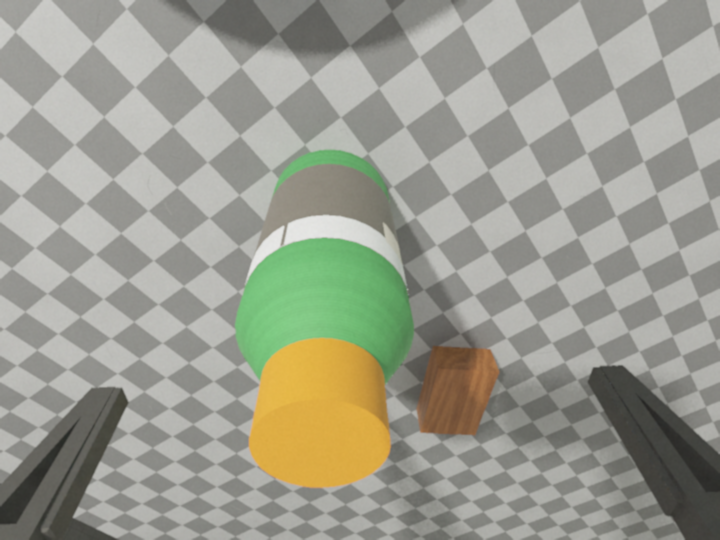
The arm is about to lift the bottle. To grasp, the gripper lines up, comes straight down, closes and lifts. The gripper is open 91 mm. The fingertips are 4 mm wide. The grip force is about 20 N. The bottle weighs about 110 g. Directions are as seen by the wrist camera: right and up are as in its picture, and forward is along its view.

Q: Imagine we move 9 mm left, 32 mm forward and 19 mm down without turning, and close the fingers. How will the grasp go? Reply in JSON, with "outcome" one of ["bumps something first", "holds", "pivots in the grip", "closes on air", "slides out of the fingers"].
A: {"outcome": "closes on air"}

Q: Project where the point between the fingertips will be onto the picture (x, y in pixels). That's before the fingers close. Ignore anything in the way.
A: [327, 426]

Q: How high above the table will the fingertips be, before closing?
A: 87 mm

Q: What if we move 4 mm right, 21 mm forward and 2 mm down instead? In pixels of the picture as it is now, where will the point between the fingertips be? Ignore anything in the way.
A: [376, 373]

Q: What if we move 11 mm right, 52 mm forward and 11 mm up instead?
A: [393, 307]

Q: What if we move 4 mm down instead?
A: [359, 405]

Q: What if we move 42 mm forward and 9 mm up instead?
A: [359, 315]

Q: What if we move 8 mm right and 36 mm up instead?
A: [400, 199]

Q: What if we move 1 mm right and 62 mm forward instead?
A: [361, 337]

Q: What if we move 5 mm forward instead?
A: [359, 377]
